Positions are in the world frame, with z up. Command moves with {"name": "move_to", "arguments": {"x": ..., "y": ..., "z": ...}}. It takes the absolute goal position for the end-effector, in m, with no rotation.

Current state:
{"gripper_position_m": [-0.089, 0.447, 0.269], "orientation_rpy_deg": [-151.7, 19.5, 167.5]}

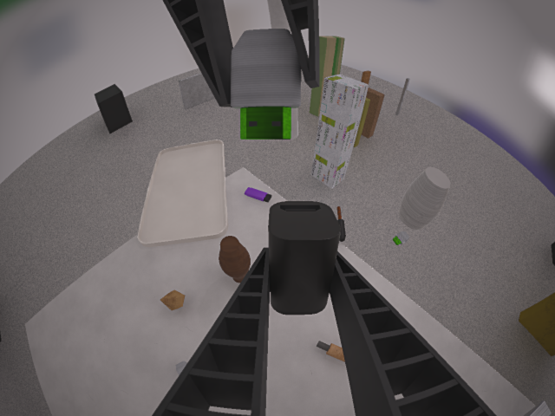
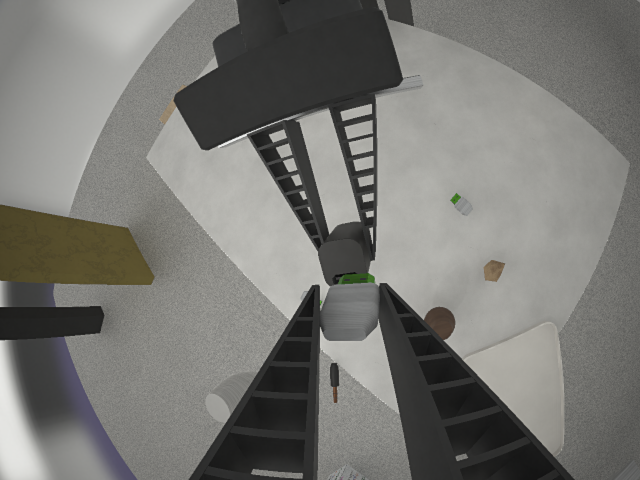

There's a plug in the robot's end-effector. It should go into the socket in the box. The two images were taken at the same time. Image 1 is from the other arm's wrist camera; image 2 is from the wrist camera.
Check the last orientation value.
[-151.7, 19.5, 167.5]

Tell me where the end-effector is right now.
[-0.089, 0.447, 0.269]

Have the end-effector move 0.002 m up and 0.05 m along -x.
{"name": "move_to", "arguments": {"x": -0.139, "y": 0.447, "z": 0.271}}
